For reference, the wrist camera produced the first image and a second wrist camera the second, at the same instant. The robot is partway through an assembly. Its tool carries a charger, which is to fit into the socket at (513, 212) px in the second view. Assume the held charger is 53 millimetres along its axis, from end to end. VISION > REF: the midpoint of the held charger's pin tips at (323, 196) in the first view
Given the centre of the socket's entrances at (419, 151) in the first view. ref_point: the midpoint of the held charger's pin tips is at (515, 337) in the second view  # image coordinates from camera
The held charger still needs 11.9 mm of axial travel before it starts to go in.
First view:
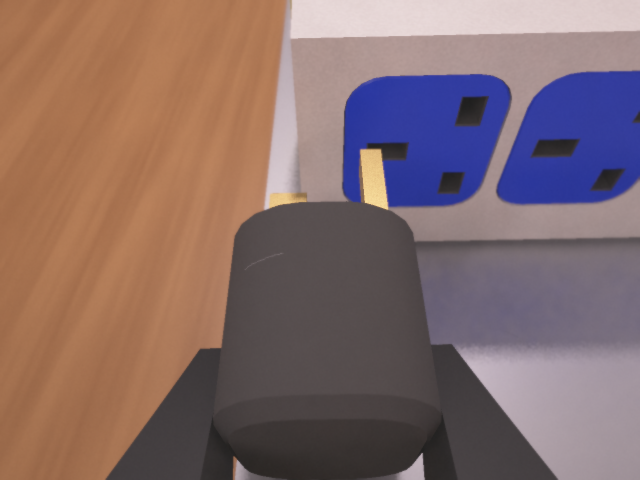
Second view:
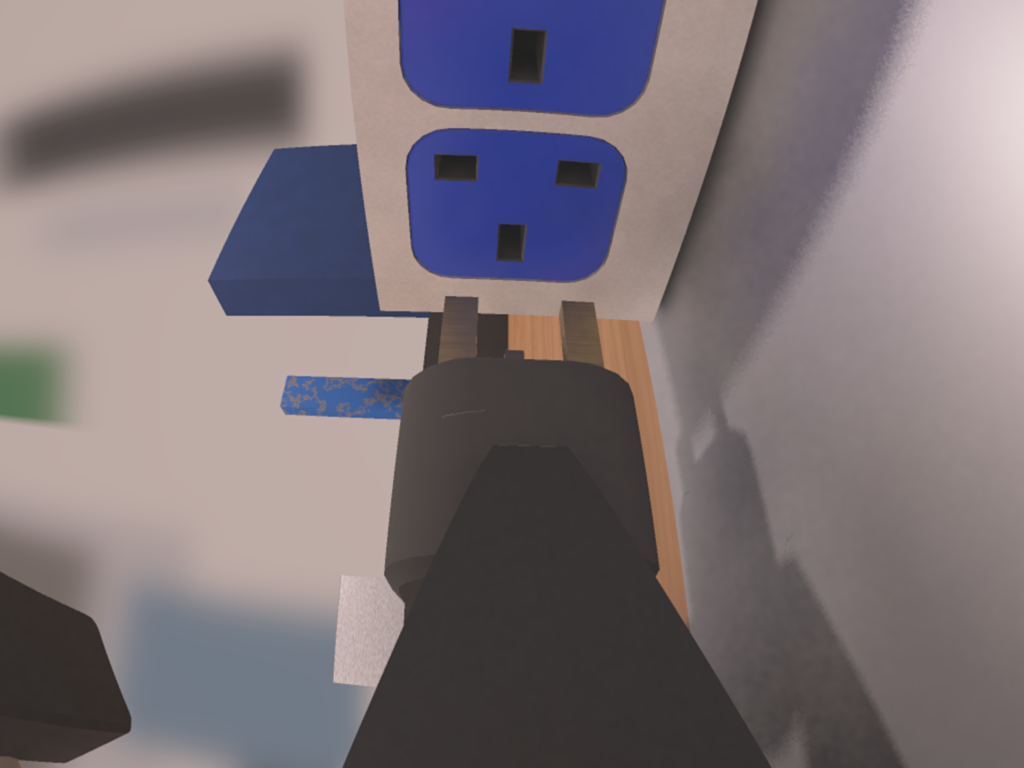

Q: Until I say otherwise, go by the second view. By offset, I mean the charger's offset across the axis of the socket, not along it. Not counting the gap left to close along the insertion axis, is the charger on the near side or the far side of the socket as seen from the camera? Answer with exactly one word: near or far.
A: far
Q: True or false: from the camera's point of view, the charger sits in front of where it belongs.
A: False
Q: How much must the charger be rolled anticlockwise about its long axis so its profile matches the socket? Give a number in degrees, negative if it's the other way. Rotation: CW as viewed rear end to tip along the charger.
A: 0.0
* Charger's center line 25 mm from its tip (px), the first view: (324, 295)
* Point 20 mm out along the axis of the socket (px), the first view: (431, 217)
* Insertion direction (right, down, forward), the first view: [-0.01, -0.80, 0.60]
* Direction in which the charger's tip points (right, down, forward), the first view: [-0.01, -0.80, 0.60]
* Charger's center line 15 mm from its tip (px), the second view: (517, 396)
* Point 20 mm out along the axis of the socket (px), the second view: (515, 281)
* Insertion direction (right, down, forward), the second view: [-0.01, -0.80, 0.60]
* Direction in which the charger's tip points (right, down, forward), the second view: [-0.01, -0.80, 0.60]
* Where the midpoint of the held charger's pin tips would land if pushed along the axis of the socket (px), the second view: (515, 297)
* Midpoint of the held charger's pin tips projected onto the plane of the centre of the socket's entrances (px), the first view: (322, 158)
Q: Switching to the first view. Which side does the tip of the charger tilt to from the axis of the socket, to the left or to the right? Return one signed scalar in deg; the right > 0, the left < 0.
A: 0.0
